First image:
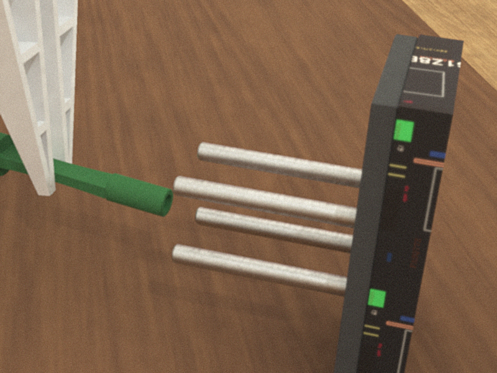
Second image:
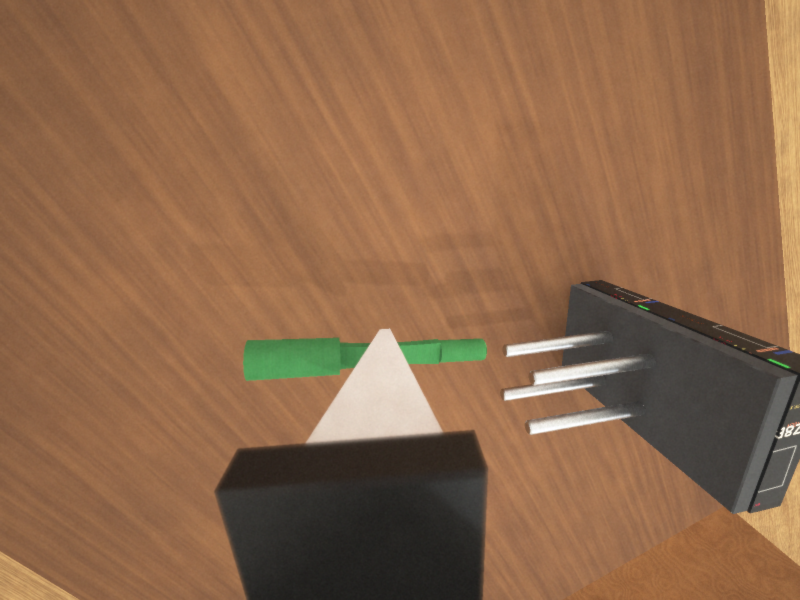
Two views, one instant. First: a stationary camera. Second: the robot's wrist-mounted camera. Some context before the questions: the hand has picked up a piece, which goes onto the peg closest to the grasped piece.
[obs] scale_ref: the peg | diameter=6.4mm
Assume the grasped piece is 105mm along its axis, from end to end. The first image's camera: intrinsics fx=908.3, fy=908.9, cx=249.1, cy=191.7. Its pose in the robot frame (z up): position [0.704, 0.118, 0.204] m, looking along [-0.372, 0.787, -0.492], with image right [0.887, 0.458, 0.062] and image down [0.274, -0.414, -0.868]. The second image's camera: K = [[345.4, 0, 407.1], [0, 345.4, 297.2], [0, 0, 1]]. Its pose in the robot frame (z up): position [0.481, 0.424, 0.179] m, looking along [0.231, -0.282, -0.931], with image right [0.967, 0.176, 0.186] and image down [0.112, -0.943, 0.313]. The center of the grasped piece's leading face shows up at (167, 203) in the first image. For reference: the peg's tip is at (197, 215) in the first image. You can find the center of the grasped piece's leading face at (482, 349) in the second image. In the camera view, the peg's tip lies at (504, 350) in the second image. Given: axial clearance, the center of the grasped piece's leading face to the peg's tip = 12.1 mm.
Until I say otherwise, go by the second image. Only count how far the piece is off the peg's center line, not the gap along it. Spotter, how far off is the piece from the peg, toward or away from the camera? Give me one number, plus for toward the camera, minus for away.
+2 mm

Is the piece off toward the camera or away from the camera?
toward the camera

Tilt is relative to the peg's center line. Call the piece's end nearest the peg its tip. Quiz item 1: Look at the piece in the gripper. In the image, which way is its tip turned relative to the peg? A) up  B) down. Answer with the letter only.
B

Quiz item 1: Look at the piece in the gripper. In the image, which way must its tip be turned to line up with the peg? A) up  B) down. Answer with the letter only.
A

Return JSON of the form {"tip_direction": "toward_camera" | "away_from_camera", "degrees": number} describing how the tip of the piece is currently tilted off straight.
{"tip_direction": "away_from_camera", "degrees": 5}

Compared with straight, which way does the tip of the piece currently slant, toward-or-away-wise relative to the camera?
Away from the camera

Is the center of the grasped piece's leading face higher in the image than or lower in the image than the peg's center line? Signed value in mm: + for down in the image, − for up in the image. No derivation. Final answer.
-2

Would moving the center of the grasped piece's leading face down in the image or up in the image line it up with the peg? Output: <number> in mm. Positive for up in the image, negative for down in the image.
-2
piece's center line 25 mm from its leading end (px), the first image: (105, 185)
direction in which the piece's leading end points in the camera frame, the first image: [0.93, 0.26, -0.26]
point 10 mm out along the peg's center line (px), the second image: (485, 353)
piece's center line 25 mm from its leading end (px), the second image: (433, 351)
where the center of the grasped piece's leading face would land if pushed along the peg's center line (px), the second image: (505, 346)
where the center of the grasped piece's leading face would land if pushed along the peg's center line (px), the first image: (199, 209)

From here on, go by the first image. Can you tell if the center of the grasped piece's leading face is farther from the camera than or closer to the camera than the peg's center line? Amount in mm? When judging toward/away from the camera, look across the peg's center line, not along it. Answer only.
2 mm farther

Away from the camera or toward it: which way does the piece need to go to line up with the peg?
toward
